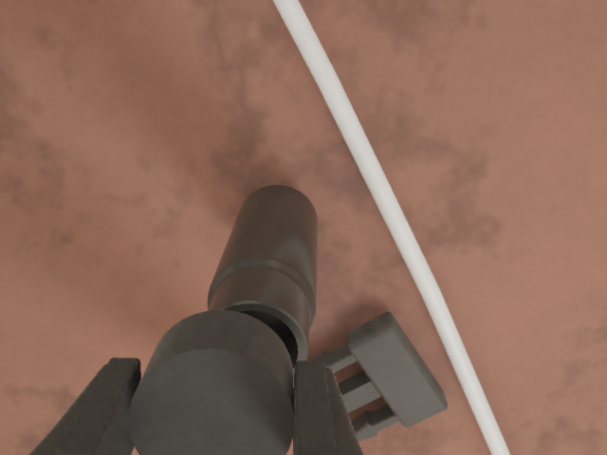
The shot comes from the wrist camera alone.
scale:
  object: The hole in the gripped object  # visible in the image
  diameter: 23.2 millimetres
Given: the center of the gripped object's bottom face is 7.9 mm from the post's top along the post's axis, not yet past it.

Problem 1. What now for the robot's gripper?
Tilt the gripped object's back end 6.7° away from the viewer, pivoting on its leading end. Move the gripped object 4.9 mm to the right and 1.8 mm toward the viewer. Then guide it straight on.
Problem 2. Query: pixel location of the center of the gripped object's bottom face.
[222, 375]
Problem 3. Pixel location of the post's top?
[252, 350]
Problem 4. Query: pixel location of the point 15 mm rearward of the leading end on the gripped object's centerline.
[212, 419]
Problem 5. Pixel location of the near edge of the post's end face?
[263, 305]
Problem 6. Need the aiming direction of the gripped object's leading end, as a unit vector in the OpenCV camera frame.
[-0.02, -0.27, 0.96]
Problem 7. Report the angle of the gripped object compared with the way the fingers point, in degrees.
0.0°
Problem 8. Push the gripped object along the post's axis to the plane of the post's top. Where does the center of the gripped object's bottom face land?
[228, 352]
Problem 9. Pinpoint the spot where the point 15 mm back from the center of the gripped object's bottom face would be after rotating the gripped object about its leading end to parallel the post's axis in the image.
[208, 427]
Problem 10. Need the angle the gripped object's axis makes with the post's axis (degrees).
7.0°
